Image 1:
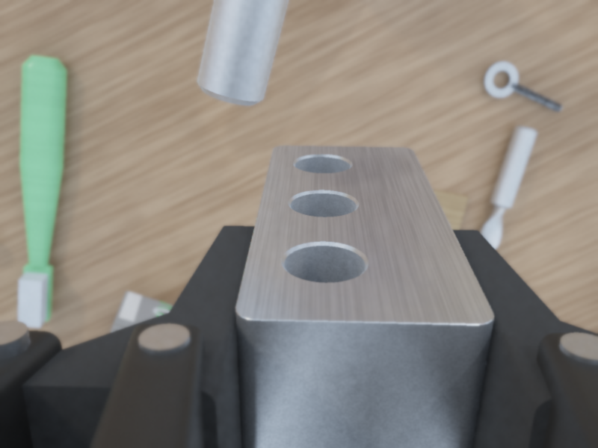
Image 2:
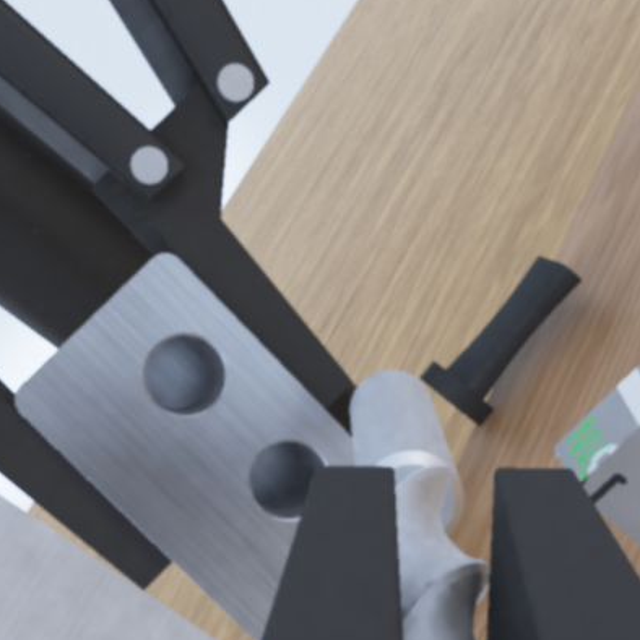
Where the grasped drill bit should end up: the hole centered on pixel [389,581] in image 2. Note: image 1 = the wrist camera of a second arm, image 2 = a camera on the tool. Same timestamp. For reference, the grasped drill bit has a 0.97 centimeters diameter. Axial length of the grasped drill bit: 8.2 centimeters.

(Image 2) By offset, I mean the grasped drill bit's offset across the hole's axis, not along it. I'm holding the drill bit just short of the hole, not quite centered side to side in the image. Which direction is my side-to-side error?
Leftward.
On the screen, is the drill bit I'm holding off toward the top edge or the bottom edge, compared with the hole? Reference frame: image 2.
top
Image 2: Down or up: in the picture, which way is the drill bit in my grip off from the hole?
up
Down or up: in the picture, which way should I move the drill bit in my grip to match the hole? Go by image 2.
down
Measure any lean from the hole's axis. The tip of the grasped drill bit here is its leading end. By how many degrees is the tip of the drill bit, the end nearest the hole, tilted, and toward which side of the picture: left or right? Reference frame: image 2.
10° to the right
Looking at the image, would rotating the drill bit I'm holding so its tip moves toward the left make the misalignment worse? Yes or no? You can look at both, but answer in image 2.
No
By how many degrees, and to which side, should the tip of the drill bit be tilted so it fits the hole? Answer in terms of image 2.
10° to the left
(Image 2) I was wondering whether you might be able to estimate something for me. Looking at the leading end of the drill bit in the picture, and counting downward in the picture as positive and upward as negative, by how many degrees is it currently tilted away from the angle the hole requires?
-11°
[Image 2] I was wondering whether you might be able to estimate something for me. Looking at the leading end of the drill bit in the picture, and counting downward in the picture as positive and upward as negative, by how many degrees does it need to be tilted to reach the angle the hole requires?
+11°
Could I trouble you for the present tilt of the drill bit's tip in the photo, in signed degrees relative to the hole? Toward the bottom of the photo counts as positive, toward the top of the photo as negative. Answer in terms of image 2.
-11°
